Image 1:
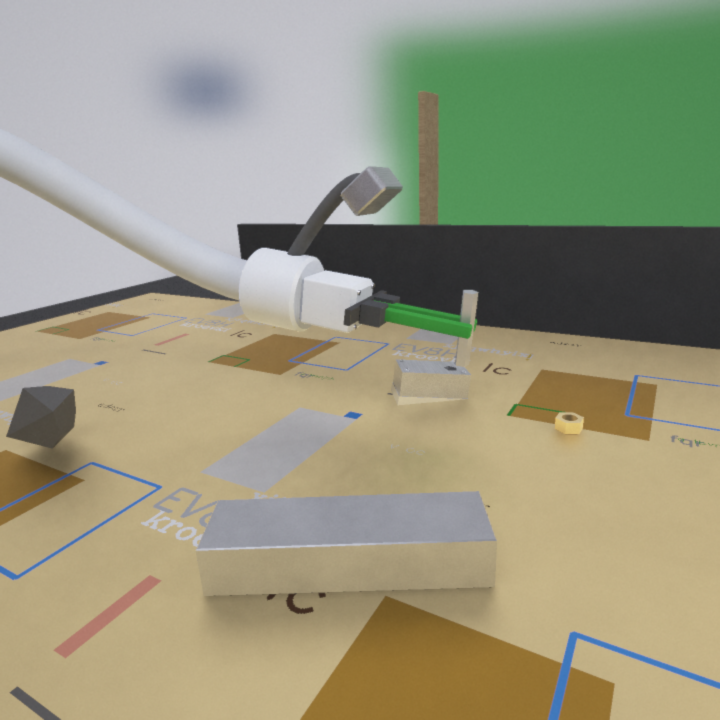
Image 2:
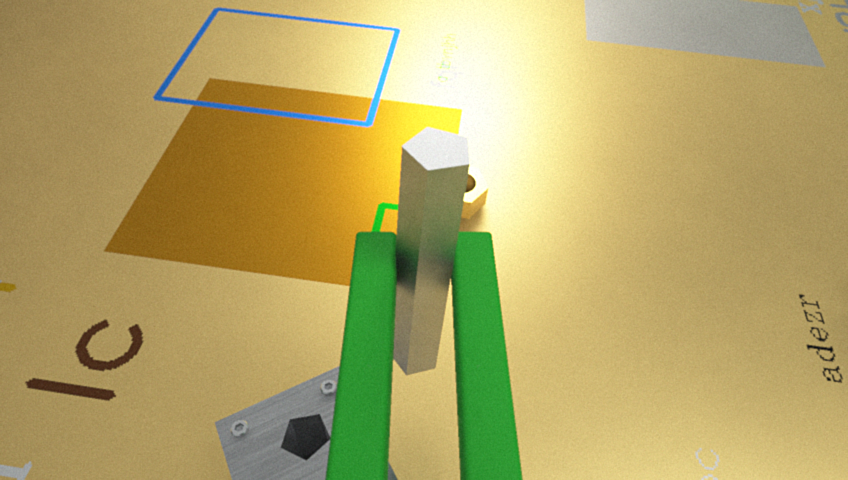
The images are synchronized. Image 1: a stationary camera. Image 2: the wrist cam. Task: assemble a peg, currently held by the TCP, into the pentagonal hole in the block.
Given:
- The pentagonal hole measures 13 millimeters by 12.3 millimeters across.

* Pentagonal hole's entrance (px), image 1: (450, 368)
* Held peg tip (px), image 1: (461, 364)
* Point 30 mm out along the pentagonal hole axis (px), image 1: (454, 338)
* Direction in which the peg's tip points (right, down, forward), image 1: [-0.03, 0.91, 0.40]
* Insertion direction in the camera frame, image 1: [-0.08, 0.94, 0.32]
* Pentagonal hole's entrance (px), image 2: (305, 435)
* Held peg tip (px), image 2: (414, 354)
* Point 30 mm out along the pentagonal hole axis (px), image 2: (283, 373)
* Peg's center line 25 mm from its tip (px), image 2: (421, 293)
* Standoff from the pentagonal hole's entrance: 16 mm
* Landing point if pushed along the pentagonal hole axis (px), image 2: (416, 386)
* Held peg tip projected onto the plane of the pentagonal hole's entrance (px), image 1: (459, 380)
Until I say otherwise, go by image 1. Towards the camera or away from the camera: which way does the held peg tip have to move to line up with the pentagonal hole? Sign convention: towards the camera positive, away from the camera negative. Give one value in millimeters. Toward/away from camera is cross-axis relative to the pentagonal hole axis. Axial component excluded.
-31
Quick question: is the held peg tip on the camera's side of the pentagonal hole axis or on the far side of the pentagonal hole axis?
Camera's side
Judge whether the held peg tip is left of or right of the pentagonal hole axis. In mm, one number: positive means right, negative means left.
9
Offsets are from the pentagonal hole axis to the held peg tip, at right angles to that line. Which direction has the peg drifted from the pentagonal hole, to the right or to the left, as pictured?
It has drifted to the right.
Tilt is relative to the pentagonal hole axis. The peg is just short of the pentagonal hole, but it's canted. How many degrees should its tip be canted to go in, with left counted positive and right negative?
+2°
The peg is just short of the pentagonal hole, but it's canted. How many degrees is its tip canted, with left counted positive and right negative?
-2°
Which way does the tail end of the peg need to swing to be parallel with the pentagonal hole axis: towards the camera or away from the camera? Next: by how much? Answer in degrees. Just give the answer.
6 degrees away
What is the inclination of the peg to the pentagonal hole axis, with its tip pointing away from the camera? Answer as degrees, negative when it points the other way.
6
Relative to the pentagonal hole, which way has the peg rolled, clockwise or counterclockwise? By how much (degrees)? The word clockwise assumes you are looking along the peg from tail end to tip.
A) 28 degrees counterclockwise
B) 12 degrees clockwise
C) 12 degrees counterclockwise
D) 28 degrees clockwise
D
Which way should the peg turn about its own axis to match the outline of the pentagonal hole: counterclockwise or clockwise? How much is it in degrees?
28 degrees counterclockwise
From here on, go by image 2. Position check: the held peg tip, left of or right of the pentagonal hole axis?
Right
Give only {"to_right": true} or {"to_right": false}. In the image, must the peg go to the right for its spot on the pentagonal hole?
{"to_right": false}
